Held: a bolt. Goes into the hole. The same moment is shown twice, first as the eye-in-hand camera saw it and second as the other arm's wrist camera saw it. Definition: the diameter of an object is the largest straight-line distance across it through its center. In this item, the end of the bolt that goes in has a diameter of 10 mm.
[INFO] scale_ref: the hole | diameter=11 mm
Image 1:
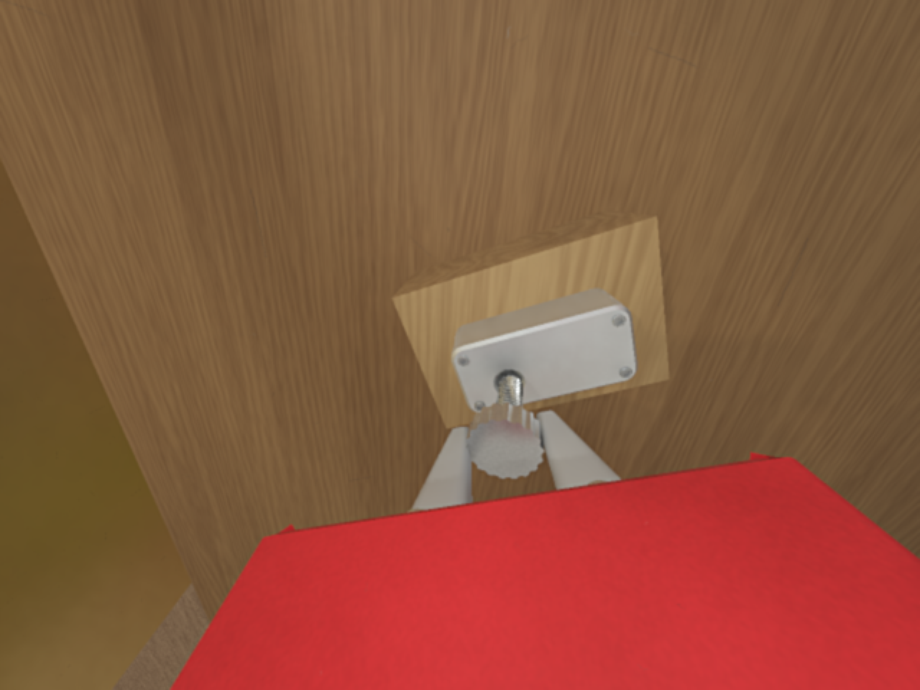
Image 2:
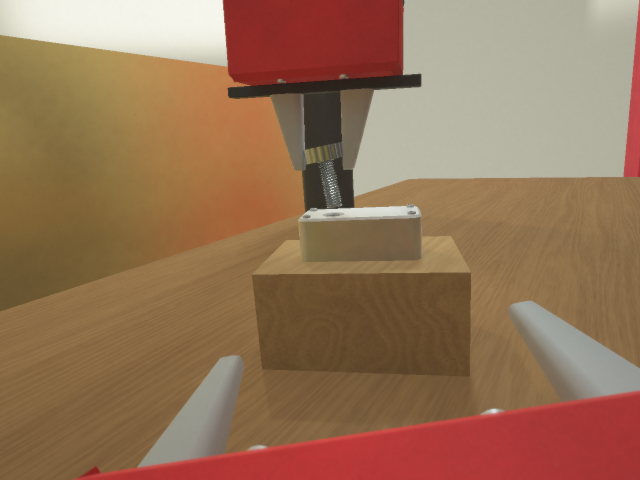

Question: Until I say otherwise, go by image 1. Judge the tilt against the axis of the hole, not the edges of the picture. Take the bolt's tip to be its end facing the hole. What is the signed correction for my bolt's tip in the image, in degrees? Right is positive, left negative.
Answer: -8.2°
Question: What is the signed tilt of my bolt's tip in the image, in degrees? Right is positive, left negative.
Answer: 8.2°
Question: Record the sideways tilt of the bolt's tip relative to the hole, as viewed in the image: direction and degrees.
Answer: Right, 8.2°
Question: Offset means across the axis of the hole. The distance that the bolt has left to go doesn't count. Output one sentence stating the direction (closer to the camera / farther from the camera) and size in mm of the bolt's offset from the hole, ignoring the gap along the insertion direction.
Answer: The bolt is 1.4 mm closer to the camera.
